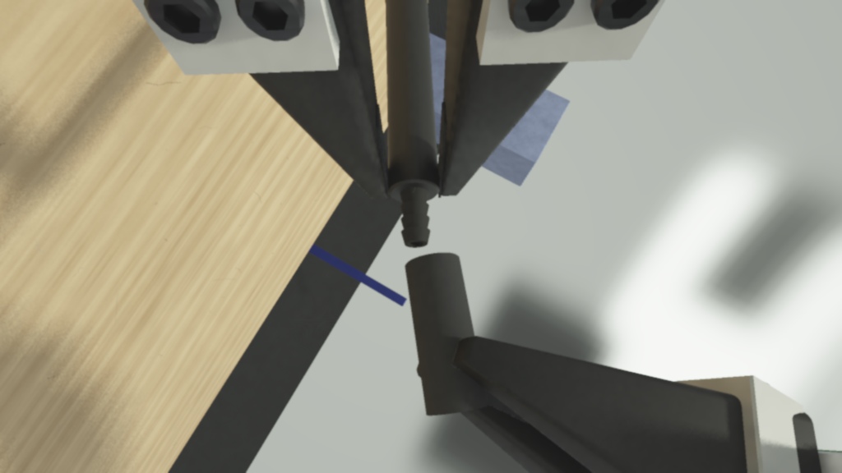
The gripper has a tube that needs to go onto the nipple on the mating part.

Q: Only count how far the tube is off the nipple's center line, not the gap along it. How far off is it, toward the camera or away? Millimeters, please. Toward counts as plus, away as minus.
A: +4 mm

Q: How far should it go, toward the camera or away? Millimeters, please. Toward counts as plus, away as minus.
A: -4 mm

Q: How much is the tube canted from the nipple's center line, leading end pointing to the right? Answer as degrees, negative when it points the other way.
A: -6

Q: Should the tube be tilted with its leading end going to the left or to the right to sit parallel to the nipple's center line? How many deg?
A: right, 6°

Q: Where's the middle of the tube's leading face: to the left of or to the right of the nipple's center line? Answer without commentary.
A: right

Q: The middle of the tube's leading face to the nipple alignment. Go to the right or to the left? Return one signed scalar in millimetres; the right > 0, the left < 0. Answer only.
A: -3

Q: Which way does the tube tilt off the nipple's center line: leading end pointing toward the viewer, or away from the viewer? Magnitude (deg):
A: 0°
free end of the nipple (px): [416, 244]
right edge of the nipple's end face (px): [427, 243]
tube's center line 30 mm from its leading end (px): [456, 403]
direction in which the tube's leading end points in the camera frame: [-0.15, -0.93, 0.33]
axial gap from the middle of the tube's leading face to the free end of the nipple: 6 mm
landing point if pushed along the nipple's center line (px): [430, 238]
